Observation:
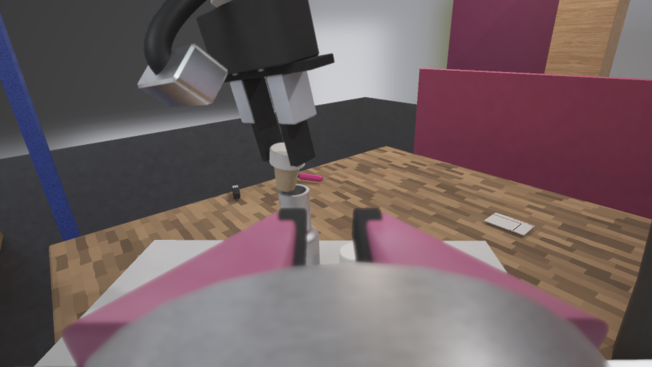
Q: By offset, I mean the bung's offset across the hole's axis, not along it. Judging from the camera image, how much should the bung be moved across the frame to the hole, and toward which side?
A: 6.6 mm toward the right

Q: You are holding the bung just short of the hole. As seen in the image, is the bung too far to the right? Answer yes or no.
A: No

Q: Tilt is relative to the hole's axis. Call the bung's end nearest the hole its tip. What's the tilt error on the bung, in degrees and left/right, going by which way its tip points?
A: 8° left

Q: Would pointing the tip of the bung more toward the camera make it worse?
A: No
